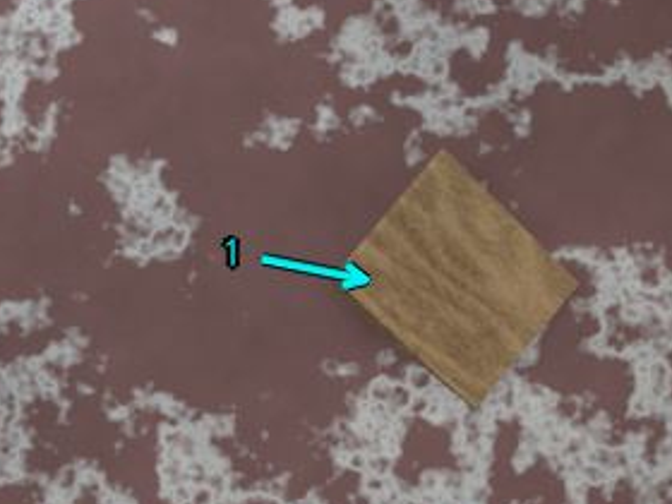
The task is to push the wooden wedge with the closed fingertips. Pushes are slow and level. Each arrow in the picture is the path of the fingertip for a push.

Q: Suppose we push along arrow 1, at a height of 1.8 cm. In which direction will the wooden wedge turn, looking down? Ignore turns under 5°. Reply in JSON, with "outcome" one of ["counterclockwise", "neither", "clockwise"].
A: {"outcome": "counterclockwise"}
